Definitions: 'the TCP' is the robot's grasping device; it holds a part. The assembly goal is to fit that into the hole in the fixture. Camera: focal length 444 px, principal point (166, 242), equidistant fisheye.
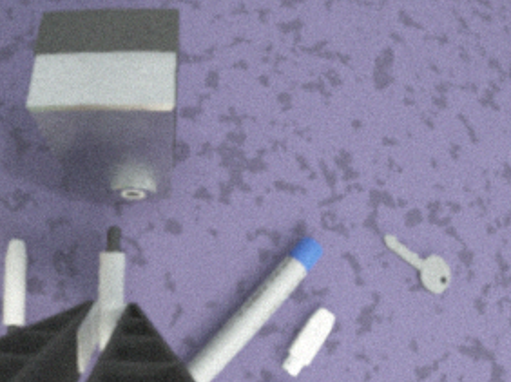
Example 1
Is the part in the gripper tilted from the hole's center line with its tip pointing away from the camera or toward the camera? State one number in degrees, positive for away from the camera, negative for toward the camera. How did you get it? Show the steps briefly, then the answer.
If it were straight, the part would be seen about 75° from end-on
It's seen about 76° from end-on
Its back end leans 76 - 75 = 1° away from the camera, so its tip points toward the camera
So: -1

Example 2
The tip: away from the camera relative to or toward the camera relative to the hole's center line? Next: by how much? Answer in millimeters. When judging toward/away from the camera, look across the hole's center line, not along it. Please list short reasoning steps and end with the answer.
Tip at (114, 227), hole at (133, 194)
Gap along the axis ≈ 12.4 mm
Pushed straight in, it lands at (116, 197)
Its miss has a component of 4.4 px away from the camera
Scale that way ≈ 0.83 px/mm
Offset = 4.4 / 0.83 = 5.3 mm
So: 5.3 mm away

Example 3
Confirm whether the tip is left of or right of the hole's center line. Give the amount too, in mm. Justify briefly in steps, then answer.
Tip at (114, 227), hole at (133, 194)
Gap along the axis ≈ 12.4 mm
Pushed straight in, it lands at (116, 197)
Its miss has a component of 16.6 px left
Scale that way ≈ 2.5 px/mm
Offset = 16.6 / 2.5 = 6.6 mm
So: 6.6 mm left

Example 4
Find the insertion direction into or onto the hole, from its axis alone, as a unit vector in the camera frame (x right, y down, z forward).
[0.03, -0.97, 0.23]

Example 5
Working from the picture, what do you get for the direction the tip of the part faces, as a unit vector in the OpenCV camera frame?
[0.03, -0.98, 0.21]

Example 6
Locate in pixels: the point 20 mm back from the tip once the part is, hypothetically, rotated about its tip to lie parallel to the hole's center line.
(111, 277)

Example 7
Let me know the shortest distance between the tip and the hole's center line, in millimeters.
8.5
